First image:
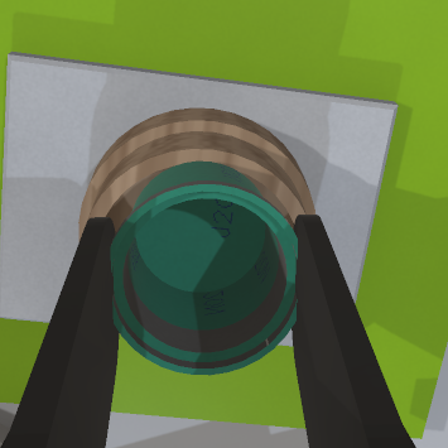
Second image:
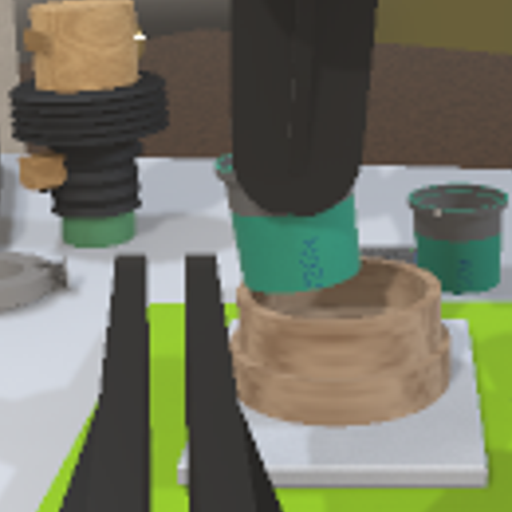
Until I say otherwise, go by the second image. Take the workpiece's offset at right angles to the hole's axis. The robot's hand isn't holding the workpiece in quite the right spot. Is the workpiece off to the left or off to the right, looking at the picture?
It's off to the left.
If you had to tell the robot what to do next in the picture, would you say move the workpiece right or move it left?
I'd say move it right.
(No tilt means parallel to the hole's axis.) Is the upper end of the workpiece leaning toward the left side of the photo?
Yes
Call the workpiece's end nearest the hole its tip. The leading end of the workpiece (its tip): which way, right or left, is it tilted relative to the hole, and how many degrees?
Right, 6°
